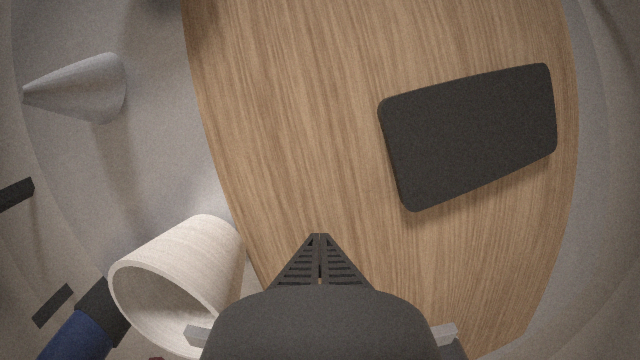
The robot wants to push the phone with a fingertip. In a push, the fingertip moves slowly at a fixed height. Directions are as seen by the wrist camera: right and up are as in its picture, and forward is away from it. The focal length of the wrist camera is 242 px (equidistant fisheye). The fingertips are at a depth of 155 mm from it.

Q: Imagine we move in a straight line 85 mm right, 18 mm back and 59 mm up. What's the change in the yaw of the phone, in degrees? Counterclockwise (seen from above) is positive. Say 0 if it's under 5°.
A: 0

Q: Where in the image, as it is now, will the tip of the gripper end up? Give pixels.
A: [452, 148]

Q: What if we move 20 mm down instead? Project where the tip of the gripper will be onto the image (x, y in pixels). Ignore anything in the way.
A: [319, 267]

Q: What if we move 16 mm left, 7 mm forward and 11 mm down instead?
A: [296, 252]

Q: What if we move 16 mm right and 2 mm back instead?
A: [344, 239]

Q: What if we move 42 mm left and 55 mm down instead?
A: [262, 308]

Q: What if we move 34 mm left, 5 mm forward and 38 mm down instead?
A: [272, 287]
